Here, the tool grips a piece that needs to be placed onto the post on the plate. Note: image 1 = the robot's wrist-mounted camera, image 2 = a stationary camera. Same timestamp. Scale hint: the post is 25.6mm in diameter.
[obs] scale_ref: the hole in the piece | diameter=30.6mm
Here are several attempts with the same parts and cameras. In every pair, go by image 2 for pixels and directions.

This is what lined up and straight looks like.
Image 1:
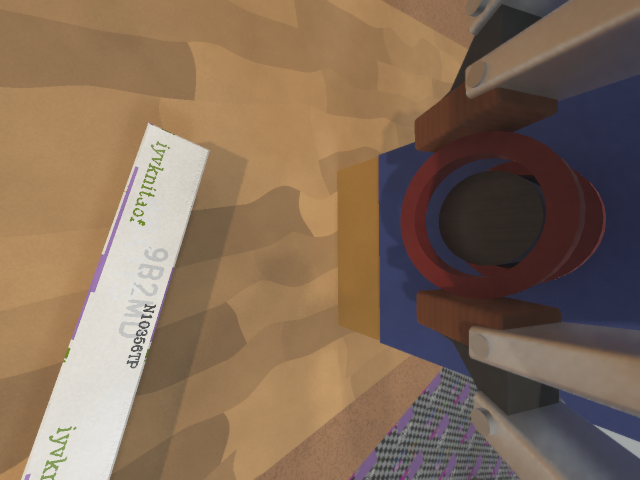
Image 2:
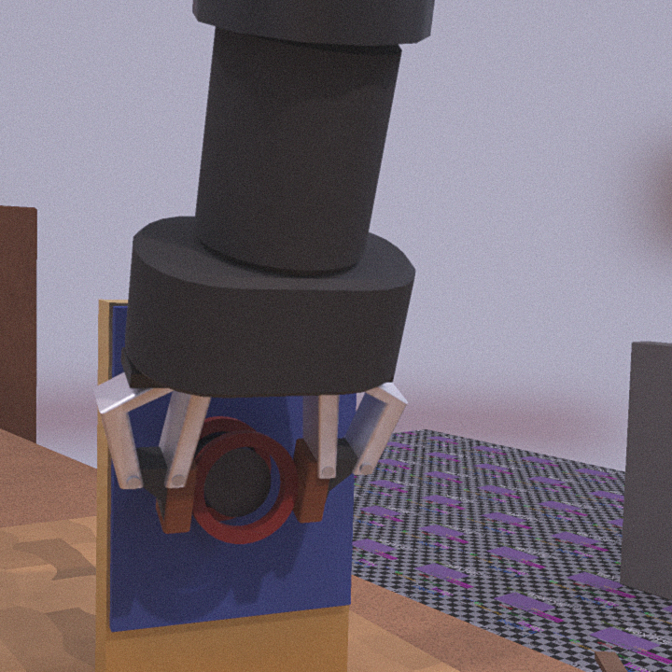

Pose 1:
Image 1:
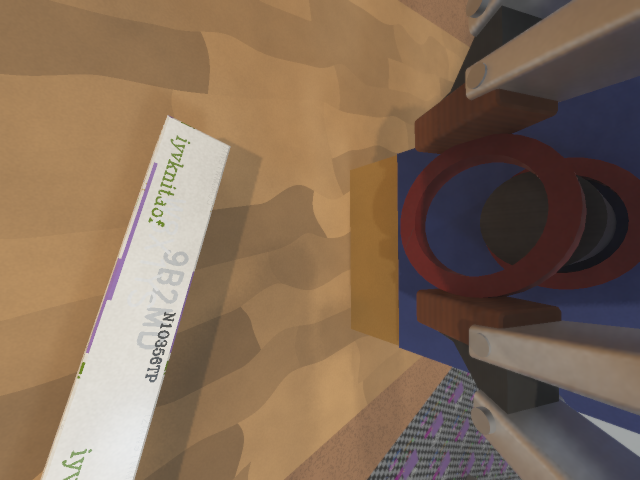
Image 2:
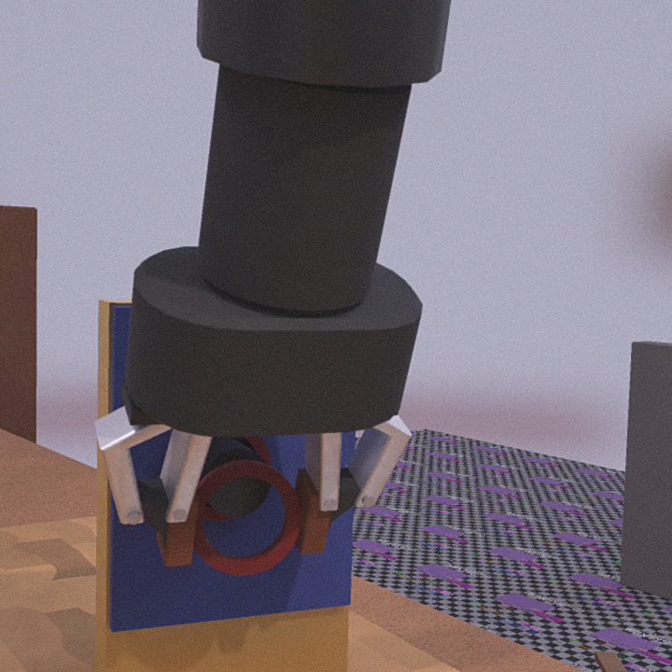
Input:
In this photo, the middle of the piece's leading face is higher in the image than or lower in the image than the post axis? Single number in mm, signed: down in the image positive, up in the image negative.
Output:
9.9

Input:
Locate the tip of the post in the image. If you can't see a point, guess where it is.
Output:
[238, 483]
